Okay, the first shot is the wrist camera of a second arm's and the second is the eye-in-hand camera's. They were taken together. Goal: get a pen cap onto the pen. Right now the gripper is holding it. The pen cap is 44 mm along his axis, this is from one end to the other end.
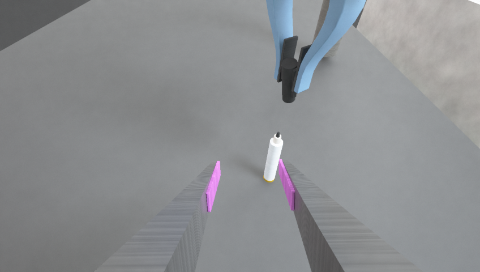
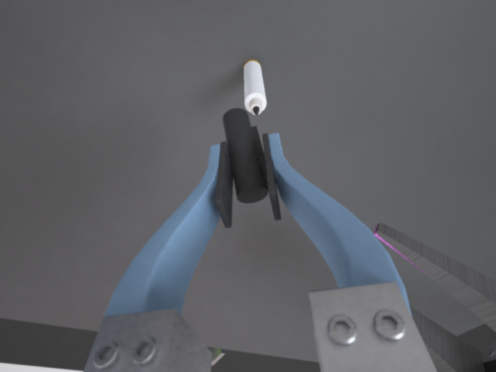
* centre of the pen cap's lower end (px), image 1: [288, 98]
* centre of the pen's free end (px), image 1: [278, 132]
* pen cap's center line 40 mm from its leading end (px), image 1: [289, 67]
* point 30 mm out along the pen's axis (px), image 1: [283, 109]
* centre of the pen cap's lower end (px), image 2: [235, 117]
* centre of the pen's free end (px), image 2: [256, 113]
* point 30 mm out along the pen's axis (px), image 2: [258, 139]
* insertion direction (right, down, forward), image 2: [-0.02, -0.65, 0.76]
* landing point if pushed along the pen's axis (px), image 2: [236, 92]
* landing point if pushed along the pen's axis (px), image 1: [283, 122]
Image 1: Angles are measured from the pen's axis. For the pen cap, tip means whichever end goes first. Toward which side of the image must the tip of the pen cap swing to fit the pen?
Left
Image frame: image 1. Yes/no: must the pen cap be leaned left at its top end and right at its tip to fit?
no
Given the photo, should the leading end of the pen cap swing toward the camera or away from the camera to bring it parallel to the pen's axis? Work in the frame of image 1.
toward
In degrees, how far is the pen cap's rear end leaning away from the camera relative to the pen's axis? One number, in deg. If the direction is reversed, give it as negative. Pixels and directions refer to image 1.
-18
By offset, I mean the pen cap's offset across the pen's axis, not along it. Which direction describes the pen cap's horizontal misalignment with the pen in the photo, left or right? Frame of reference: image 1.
Right
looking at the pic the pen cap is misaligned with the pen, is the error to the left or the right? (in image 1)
to the right
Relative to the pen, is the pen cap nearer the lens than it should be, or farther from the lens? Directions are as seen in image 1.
Farther
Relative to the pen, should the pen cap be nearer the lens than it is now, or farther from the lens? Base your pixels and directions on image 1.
Nearer
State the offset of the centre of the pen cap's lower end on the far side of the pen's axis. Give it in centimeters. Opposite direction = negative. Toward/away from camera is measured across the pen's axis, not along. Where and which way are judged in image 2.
-1.3
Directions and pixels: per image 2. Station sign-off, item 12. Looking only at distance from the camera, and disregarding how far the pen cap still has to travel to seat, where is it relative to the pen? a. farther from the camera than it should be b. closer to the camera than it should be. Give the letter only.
b
